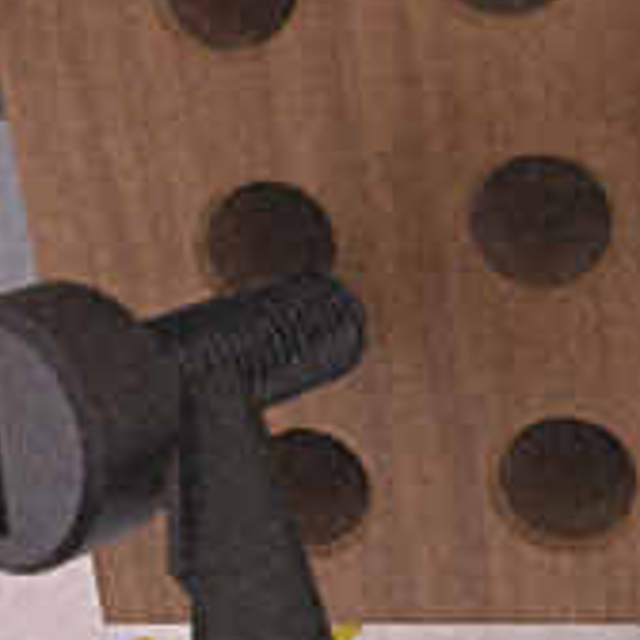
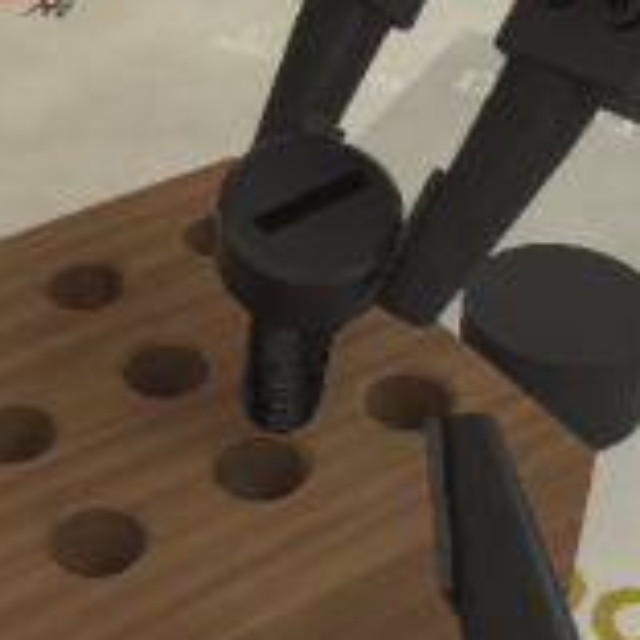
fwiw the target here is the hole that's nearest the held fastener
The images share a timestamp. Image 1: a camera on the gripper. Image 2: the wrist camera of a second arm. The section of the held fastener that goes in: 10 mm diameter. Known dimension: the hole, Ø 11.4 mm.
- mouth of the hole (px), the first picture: [267, 248]
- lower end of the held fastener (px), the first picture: [320, 325]
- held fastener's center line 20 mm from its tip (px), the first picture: [173, 377]
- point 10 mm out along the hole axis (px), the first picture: [237, 282]
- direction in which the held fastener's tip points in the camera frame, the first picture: [0.65, -0.20, 0.74]
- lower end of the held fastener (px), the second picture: [279, 399]
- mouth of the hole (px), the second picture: [259, 463]
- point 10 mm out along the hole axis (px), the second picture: [259, 400]
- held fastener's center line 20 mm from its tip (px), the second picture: [294, 311]
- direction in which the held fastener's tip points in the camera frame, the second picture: [-0.03, 0.48, 0.88]
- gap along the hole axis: 4.1 mm
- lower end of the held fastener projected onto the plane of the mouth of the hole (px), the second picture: [279, 424]
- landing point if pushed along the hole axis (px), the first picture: [330, 310]

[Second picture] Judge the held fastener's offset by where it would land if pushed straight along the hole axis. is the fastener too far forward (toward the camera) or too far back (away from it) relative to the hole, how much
too far back, 7.2 mm

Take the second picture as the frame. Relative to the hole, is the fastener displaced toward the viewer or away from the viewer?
Away from the viewer

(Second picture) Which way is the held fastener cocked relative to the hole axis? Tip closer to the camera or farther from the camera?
farther

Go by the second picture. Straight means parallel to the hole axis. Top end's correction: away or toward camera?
away

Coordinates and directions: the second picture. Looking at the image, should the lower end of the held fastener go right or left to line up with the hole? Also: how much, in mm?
2.4 mm left

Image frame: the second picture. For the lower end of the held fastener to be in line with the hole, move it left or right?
left

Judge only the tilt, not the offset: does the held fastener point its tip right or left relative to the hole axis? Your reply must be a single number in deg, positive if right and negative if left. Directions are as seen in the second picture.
-5

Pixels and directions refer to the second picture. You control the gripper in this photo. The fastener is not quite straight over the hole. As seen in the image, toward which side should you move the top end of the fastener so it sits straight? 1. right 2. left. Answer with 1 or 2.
2

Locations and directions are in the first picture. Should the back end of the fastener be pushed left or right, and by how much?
Right, 21°

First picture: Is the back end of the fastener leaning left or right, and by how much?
Left, 21°
